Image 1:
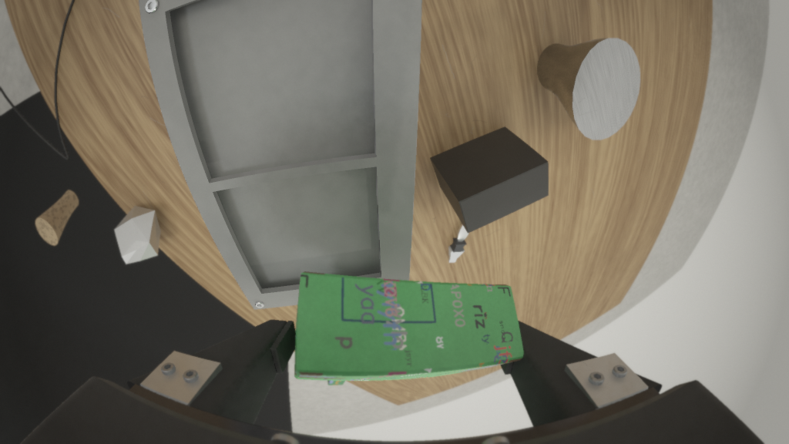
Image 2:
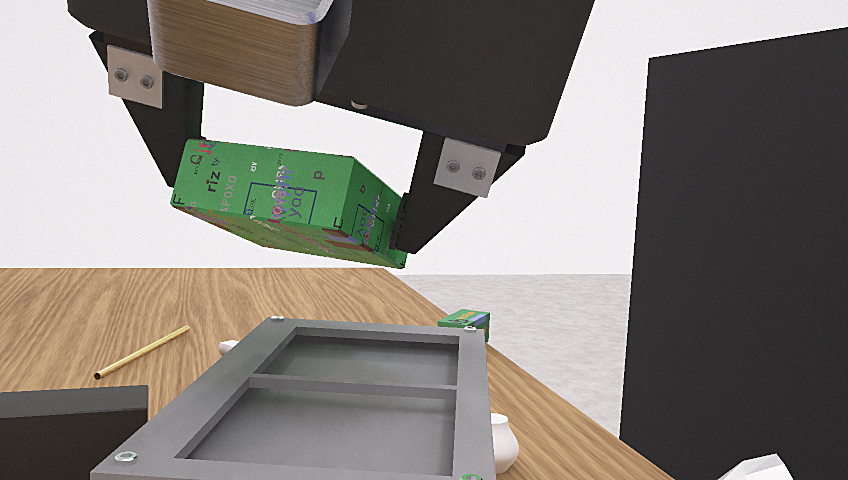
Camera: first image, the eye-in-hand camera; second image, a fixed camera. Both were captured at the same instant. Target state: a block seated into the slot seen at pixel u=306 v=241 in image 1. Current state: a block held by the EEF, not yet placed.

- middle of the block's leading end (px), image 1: (385, 310)
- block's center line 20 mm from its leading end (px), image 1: (389, 368)
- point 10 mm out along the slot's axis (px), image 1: (306, 259)
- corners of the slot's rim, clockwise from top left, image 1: (212, 191), (376, 166), (381, 277), (261, 293)
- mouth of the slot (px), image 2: (367, 352)
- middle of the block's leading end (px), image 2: (294, 240)
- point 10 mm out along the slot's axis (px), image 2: (368, 323)
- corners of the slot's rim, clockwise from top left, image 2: (296, 326), (459, 335), (456, 385), (252, 373)
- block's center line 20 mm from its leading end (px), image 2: (307, 183)
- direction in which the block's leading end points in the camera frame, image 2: [-0.20, 0.96, -0.17]
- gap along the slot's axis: 3.64 cm
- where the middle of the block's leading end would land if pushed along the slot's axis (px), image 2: (291, 345)
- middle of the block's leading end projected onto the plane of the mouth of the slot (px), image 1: (369, 238)
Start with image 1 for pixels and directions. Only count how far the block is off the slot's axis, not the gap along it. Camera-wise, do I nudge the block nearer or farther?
nearer
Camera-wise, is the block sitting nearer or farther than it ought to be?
farther
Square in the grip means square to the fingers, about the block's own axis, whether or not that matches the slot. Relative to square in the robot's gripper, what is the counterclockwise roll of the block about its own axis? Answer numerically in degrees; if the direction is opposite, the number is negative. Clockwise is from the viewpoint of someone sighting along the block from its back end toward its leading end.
-20
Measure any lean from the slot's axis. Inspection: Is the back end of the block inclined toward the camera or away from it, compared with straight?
The back end is inclined 18° away from the camera.
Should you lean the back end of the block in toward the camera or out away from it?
toward
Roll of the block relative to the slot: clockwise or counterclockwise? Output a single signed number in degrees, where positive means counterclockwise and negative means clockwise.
-17
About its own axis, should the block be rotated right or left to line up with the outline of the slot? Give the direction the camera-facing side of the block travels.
left
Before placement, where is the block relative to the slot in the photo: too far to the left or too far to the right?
It's too far to the right.
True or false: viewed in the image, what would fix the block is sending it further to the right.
False
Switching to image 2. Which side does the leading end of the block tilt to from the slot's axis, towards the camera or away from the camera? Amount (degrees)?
towards, 16 degrees
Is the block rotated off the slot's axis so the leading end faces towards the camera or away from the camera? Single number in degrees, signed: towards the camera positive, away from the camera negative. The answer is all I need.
16
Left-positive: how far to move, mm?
-25.5 mm
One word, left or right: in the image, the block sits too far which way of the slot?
left
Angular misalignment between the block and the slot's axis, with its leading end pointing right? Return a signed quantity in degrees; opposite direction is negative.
-11
